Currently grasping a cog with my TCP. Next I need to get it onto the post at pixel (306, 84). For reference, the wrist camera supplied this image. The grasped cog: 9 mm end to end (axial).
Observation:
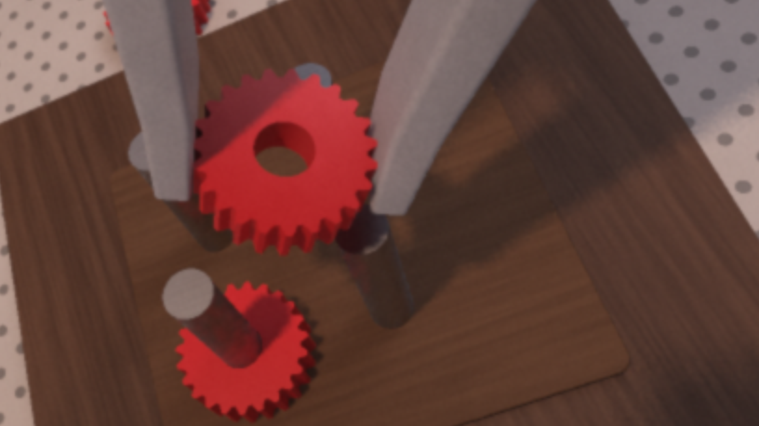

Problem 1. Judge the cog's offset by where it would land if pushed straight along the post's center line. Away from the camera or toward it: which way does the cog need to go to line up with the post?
away
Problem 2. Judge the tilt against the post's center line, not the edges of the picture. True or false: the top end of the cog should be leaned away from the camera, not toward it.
True
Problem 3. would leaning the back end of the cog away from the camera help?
yes
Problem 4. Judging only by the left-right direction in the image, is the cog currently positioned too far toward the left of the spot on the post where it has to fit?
Yes
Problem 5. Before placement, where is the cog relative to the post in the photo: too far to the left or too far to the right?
It's too far to the left.
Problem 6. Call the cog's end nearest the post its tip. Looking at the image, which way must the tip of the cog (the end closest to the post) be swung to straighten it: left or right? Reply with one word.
right
